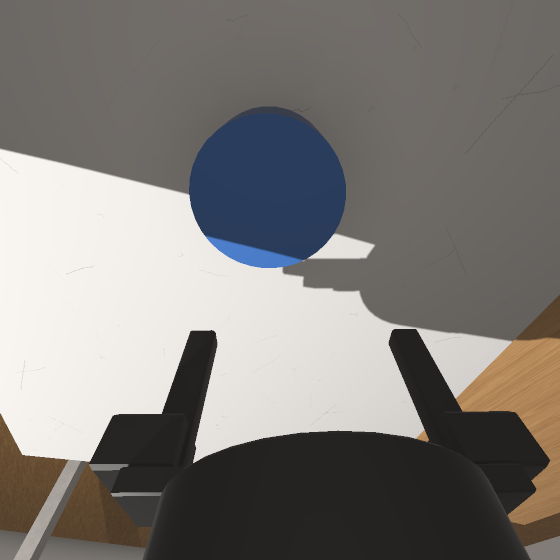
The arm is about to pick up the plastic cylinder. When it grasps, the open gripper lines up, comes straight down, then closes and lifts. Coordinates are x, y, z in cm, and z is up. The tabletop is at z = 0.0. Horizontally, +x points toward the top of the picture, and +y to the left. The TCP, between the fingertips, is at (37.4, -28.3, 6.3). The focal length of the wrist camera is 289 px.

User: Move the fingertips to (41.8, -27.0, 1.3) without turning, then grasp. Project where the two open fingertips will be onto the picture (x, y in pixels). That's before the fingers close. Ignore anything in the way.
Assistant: (195, 191) and (347, 190)

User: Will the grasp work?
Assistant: Yes.

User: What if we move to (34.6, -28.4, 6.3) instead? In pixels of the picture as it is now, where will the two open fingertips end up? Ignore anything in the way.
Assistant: (226, 377) and (378, 376)

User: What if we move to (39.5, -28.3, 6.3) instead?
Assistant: (210, 293) and (401, 292)
